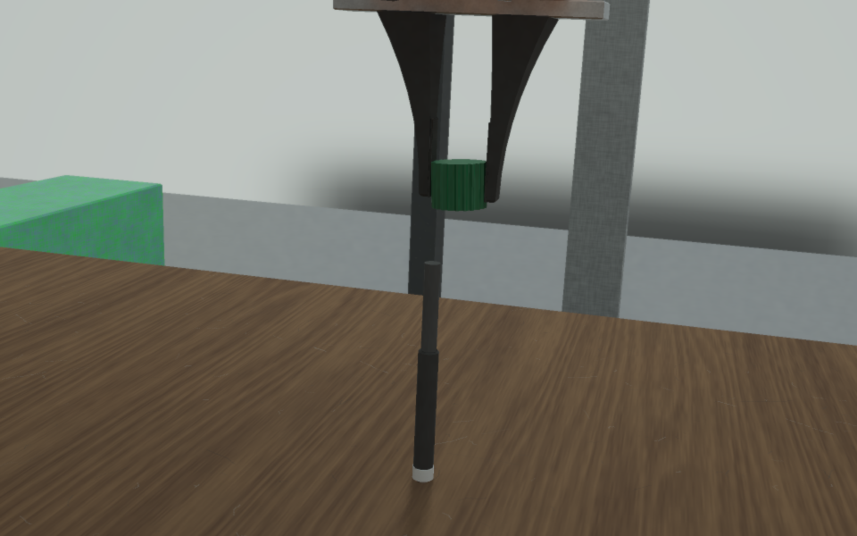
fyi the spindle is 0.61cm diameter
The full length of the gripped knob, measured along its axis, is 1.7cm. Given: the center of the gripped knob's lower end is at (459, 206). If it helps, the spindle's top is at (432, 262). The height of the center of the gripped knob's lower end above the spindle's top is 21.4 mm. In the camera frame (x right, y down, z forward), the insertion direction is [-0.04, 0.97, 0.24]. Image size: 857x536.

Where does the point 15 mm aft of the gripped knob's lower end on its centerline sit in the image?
(459, 166)
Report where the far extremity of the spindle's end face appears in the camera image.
(432, 261)
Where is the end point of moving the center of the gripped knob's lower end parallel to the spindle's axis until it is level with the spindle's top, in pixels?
(456, 262)
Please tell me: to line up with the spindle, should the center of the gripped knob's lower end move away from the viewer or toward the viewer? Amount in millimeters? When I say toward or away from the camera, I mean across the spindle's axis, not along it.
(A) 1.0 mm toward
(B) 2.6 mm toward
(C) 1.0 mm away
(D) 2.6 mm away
B
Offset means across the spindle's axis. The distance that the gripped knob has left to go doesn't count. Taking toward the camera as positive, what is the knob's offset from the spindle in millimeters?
-2.6 mm
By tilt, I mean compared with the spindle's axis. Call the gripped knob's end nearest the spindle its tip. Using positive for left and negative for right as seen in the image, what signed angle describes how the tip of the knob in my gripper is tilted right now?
-3°
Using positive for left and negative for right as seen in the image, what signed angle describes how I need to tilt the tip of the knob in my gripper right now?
3°
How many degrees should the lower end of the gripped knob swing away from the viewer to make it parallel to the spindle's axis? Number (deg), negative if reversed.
2
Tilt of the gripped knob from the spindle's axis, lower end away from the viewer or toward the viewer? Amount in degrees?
Toward, 2°
